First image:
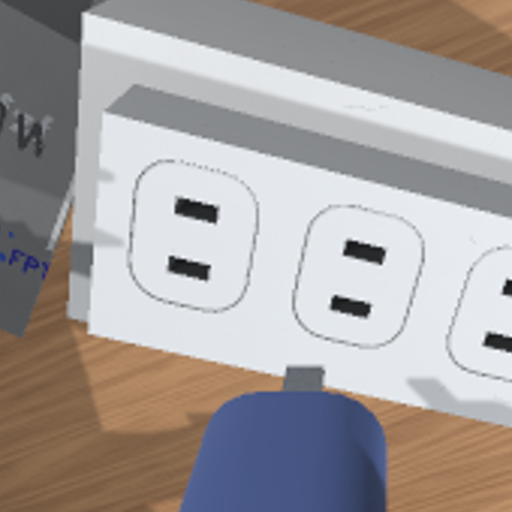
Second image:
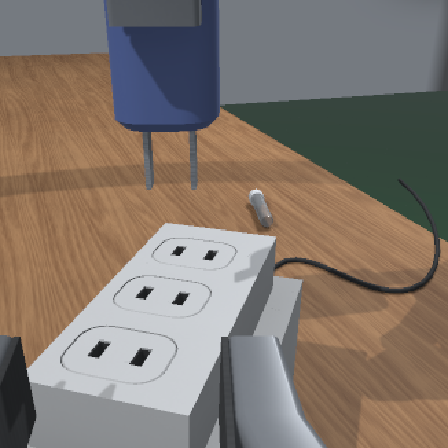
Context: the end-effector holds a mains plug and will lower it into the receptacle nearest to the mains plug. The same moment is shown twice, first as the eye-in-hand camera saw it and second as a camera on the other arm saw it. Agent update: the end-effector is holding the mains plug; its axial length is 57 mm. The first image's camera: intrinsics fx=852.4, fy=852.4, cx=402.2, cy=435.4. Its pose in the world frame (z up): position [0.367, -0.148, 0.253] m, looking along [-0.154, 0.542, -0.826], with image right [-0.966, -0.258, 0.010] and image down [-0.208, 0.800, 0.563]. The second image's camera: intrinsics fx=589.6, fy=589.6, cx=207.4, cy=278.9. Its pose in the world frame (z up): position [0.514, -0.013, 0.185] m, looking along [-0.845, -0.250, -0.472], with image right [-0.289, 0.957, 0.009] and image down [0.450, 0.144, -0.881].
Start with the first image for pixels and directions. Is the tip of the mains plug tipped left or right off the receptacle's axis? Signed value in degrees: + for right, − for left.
0
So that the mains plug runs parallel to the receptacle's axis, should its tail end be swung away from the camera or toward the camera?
Away
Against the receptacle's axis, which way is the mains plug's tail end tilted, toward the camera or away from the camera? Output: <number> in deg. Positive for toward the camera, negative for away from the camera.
2
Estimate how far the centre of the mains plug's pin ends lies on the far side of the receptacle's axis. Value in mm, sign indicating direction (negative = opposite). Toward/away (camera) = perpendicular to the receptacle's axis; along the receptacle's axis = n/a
6
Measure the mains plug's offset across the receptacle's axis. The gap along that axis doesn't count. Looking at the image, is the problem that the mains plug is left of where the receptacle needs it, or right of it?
It's left of it.
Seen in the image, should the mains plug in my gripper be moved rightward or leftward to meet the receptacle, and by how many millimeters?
Rightward, 7 mm
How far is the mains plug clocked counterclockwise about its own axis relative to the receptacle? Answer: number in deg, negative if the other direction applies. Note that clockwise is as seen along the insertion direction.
14
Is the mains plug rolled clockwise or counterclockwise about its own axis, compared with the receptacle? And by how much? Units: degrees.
Counterclockwise, 14°
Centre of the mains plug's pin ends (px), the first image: (307, 401)
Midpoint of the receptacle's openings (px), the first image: (357, 280)
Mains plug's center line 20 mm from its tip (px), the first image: (297, 467)
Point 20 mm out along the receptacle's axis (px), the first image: (353, 323)
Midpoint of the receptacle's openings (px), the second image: (162, 295)
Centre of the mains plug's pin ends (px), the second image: (172, 186)
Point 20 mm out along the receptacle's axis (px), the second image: (161, 240)
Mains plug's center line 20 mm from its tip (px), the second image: (168, 116)
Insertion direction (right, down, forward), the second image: [-0.01, 0.88, 0.47]
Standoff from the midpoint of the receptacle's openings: 40 mm
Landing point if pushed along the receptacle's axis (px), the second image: (174, 307)
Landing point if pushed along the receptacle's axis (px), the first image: (323, 300)
